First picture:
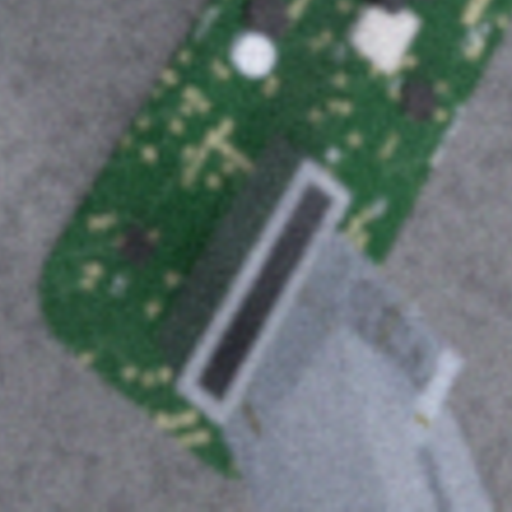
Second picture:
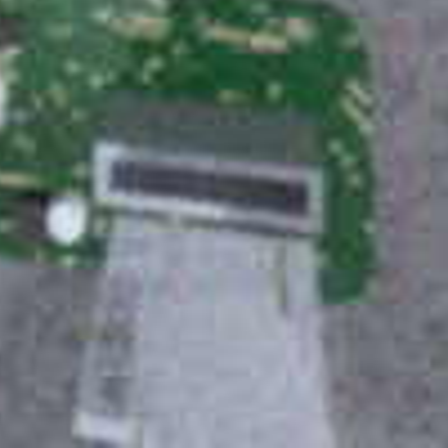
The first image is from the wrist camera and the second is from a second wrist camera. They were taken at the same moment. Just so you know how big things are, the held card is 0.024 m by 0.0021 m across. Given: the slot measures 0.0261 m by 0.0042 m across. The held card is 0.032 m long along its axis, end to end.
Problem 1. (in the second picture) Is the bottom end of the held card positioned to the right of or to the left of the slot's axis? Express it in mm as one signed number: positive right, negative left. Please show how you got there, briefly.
Leading end at (212, 236), slot at (207, 187)
Gap along the axis ≈ 10.3 mm
Pushed straight in, it lands at (214, 187)
Its miss has a component of 7.8 px right
Scale that way ≈ 7.87 px/mm
Offset = 7.8 / 7.87 = 1.0 mm
Final answer: 1.0
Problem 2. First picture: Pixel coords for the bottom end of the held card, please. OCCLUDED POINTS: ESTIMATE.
(286, 333)
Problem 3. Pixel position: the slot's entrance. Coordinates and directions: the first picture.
(266, 288)
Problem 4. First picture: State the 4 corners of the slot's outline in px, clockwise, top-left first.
(309, 178), (335, 199), (221, 405), (194, 383)
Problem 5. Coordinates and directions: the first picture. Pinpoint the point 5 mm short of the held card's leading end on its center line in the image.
(300, 352)
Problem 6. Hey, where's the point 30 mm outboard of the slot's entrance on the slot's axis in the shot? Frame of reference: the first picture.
(349, 408)
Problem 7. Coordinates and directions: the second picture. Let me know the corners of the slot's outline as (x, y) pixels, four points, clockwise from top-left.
(108, 157), (309, 183), (310, 218), (108, 191)
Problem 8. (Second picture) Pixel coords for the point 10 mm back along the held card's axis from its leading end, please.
(209, 291)
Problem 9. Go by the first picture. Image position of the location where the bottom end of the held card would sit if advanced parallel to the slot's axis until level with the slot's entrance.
(262, 296)
